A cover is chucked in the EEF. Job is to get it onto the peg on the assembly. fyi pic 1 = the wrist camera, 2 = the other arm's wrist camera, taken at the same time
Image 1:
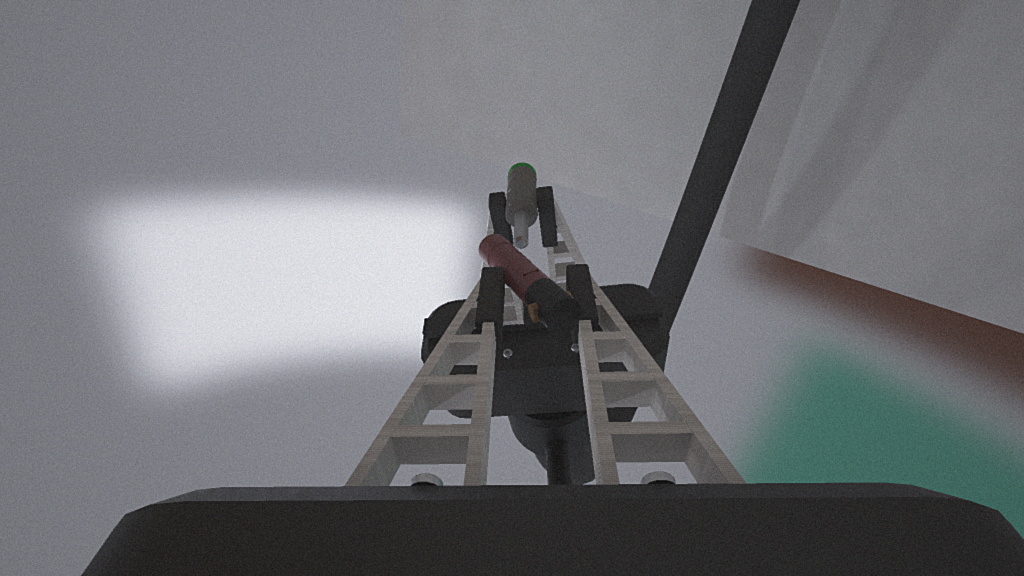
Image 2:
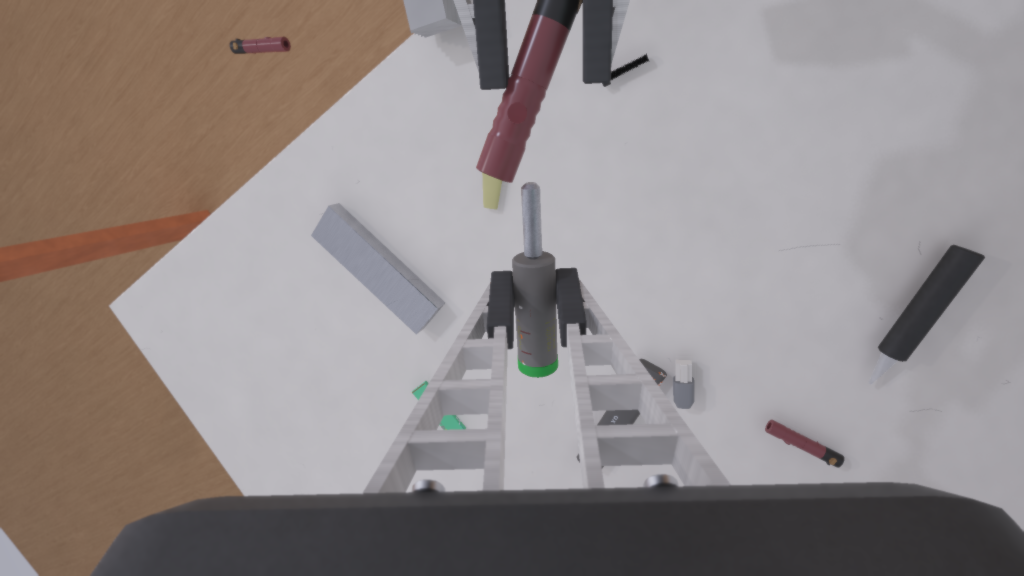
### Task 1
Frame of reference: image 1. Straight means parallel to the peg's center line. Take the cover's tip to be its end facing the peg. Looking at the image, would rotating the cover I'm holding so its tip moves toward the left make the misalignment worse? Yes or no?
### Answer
Yes
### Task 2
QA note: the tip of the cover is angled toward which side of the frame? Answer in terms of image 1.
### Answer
Left
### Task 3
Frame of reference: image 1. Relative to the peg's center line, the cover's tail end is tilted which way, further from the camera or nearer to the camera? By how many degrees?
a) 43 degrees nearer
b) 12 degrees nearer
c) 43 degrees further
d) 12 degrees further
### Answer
b
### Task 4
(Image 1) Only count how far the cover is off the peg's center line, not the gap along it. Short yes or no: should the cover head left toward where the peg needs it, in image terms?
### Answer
No
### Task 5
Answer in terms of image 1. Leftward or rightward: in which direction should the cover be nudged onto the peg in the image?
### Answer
Rightward
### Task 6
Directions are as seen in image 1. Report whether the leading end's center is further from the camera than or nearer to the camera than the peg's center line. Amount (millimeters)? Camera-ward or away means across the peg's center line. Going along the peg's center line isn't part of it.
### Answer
further, 1.0 mm
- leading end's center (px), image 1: (492,248)
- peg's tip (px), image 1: (521,244)
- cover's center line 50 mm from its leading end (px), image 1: (558,311)
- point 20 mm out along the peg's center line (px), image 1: (520,276)
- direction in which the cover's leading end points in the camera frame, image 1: [-0.38, -0.40, 0.84]
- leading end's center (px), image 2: (494,175)
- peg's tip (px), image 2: (530,183)
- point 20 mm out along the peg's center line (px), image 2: (526,104)
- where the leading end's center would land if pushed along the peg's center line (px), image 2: (494,184)
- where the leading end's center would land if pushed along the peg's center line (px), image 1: (493,244)
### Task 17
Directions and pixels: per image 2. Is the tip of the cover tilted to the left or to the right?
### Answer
The tip is tilted to the left.
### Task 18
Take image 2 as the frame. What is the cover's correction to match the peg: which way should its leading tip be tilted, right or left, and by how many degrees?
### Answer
Right, 25 degrees
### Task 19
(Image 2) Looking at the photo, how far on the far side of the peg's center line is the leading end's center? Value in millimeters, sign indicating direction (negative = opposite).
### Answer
1.3
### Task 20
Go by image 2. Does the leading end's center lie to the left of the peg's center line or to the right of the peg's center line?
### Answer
left
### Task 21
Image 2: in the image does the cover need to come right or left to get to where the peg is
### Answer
right
